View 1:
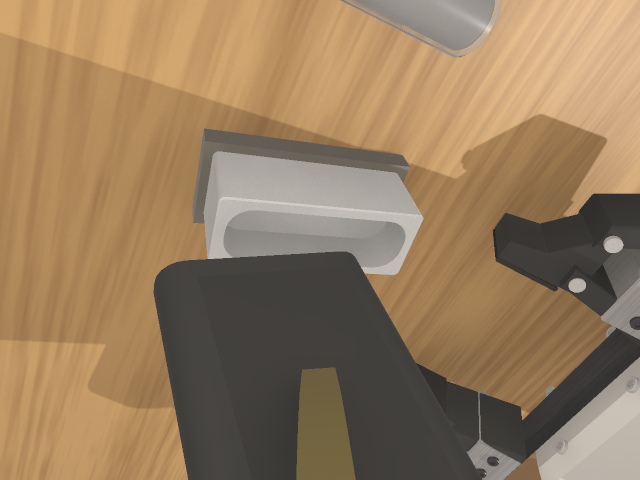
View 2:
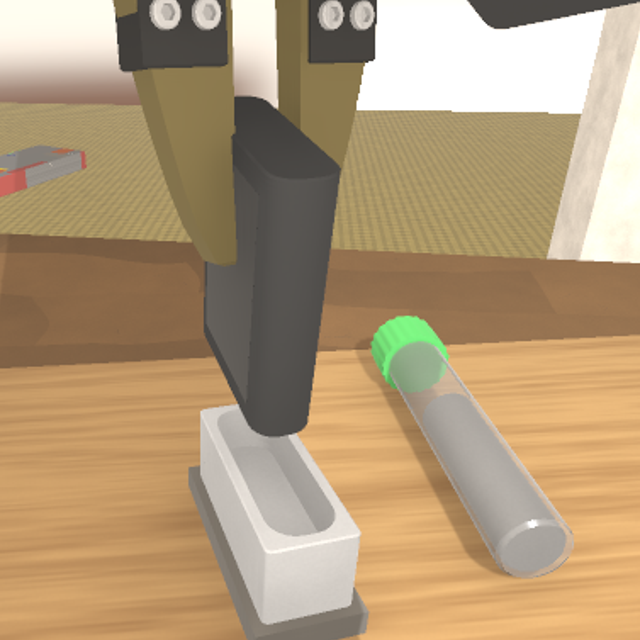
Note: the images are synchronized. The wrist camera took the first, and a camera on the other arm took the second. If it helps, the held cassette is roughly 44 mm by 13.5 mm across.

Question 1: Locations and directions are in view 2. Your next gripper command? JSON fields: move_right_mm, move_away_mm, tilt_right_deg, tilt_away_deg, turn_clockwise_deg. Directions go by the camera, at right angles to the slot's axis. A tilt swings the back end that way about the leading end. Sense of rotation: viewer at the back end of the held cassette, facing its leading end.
{"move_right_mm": 5.2, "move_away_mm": -15.2, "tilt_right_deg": -1, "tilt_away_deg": 9, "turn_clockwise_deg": 1}
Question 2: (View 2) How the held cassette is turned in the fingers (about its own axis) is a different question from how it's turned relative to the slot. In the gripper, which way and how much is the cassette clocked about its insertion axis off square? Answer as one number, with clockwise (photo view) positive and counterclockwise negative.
15.5°
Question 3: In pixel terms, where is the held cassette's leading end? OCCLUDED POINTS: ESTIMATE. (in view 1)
(261, 277)
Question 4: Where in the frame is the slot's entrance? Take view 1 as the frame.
(318, 241)
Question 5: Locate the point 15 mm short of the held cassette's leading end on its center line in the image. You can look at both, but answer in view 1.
(282, 332)
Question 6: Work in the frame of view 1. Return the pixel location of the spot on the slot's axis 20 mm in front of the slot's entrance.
(338, 300)
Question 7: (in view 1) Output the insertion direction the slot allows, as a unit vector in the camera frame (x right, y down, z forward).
[-0.21, -0.63, 0.74]
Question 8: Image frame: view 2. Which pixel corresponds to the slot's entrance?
(270, 463)
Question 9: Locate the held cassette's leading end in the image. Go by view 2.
(251, 372)
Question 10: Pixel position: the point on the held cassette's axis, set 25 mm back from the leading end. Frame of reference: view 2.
(257, 282)
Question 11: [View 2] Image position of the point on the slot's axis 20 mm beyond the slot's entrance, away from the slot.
(274, 387)
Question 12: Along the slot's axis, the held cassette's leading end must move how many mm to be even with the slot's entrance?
14.4 mm
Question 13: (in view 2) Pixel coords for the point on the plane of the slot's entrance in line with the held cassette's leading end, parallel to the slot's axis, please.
(249, 423)
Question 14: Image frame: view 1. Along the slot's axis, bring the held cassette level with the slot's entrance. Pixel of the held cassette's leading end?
(253, 234)
